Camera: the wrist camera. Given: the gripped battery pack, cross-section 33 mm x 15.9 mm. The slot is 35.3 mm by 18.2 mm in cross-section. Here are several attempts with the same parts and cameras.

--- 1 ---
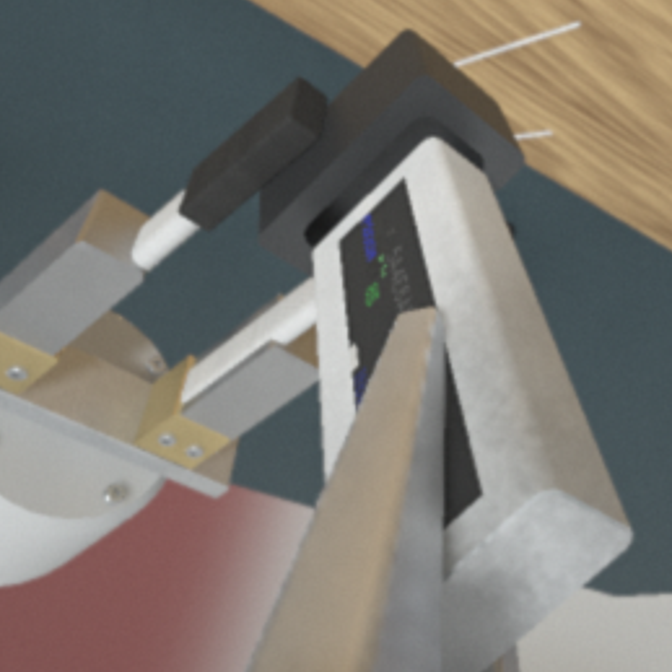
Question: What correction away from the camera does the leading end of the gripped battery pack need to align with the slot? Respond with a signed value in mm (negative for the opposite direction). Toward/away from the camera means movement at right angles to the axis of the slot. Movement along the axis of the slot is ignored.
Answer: 0.4
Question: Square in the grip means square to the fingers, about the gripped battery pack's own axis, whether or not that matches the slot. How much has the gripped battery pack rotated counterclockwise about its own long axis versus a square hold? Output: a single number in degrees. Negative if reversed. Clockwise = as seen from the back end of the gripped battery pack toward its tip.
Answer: 29
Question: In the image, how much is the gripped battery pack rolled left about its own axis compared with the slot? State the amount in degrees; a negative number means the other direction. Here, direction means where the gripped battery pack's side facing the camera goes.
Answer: 0
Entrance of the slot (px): (395, 199)
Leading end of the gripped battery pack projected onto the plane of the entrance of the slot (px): (396, 197)

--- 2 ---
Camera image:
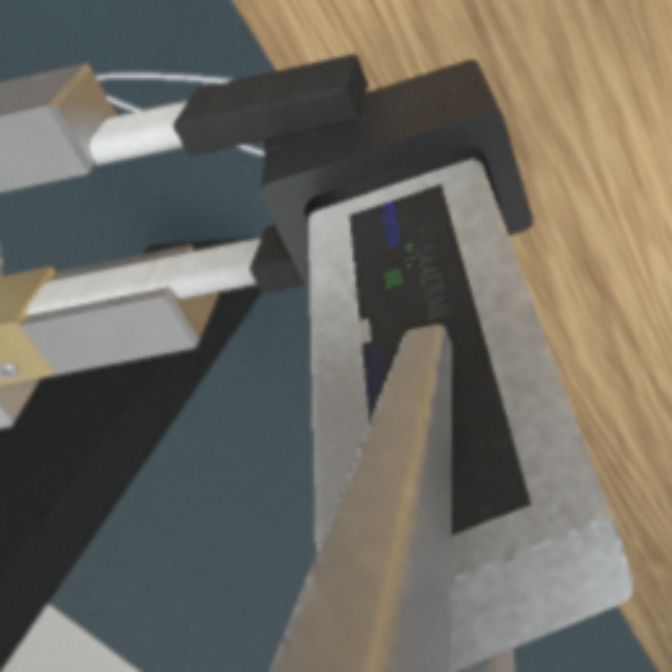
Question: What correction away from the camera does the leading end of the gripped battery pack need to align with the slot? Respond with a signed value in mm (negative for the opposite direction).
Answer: 1.0
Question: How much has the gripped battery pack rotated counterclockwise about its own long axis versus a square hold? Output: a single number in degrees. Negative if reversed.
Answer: 0
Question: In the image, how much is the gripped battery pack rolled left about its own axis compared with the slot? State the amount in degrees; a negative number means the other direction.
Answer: 0
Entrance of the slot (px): (405, 208)
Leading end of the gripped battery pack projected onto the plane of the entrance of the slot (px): (403, 204)

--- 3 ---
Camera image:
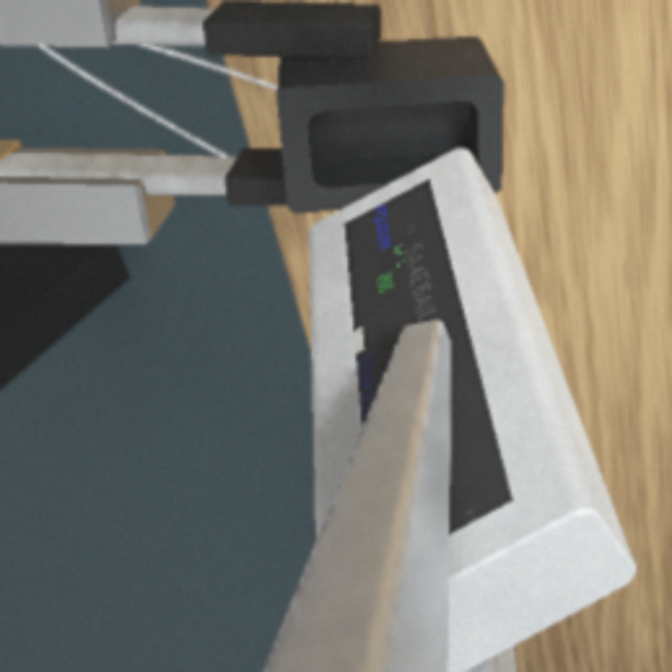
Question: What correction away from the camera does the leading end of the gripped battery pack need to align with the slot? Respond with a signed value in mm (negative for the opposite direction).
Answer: -1.8
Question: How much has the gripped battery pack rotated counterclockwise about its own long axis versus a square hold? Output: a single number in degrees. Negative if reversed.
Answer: 11
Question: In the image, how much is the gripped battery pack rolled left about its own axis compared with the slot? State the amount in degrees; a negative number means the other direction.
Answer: 27
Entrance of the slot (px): (396, 144)
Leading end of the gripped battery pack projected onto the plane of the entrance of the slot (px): (392, 153)

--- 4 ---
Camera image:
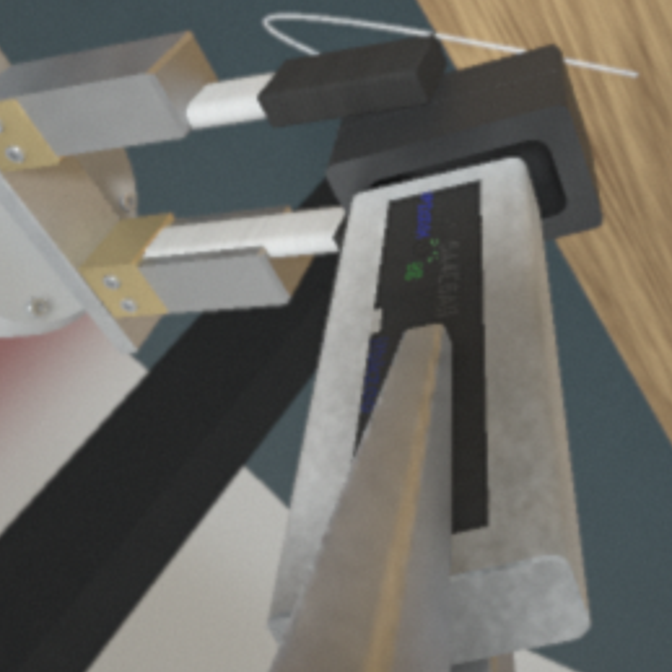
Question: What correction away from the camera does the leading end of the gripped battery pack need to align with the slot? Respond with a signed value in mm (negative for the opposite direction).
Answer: -2.0
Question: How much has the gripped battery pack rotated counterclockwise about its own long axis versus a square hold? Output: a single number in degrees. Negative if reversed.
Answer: 0
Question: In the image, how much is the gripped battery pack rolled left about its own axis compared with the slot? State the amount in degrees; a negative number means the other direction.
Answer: -3
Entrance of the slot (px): (468, 198)
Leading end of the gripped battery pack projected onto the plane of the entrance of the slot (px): (447, 205)
